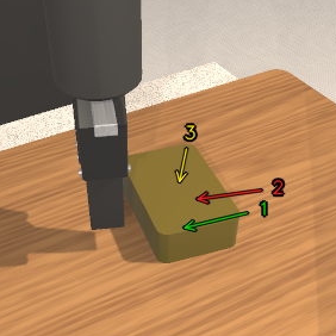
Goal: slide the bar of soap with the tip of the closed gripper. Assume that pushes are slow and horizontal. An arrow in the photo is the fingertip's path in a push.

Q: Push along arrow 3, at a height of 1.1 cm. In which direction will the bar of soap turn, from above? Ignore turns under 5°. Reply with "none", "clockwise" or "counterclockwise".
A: none

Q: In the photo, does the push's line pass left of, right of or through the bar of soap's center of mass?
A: Through it

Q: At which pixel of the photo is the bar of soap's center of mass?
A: (177, 200)

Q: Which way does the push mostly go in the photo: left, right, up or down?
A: down

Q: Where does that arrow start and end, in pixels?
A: From (186, 148) to (179, 181)
